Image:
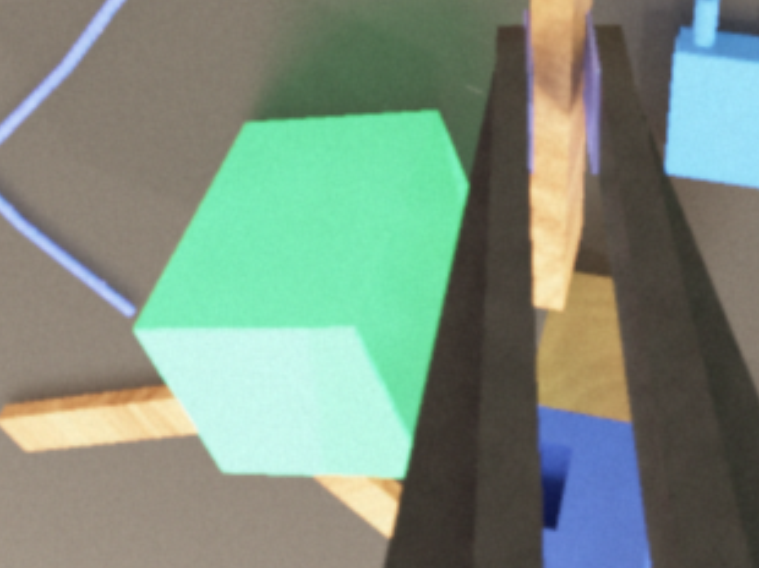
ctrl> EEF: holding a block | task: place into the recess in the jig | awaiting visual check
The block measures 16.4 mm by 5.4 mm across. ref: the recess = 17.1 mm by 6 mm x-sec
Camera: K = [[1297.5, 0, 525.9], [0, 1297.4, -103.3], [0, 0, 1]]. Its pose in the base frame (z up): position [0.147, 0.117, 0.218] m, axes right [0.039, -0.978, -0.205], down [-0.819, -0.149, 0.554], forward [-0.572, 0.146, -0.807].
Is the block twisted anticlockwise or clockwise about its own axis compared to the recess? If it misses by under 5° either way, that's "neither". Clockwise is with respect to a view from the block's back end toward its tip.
neither
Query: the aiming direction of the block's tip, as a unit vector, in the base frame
[-1.00, -0.03, 0.00]
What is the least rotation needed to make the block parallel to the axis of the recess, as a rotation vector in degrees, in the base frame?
[0, 0, 0]
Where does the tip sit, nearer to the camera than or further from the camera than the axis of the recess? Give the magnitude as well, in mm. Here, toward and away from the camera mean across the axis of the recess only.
0.0 mm
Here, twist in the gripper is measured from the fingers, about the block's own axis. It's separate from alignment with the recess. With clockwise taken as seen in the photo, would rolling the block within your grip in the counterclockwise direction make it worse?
No
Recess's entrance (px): [549, 484]
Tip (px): [555, 266]
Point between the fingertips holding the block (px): [557, 56]
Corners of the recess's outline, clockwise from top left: [542, 441], [573, 447], [556, 531], [524, 524]
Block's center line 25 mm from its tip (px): [558, 155]
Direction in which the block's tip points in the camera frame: [-0.01, 0.82, 0.57]
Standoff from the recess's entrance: 61.6 mm
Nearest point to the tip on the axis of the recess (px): [555, 266]
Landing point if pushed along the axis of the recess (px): [549, 484]
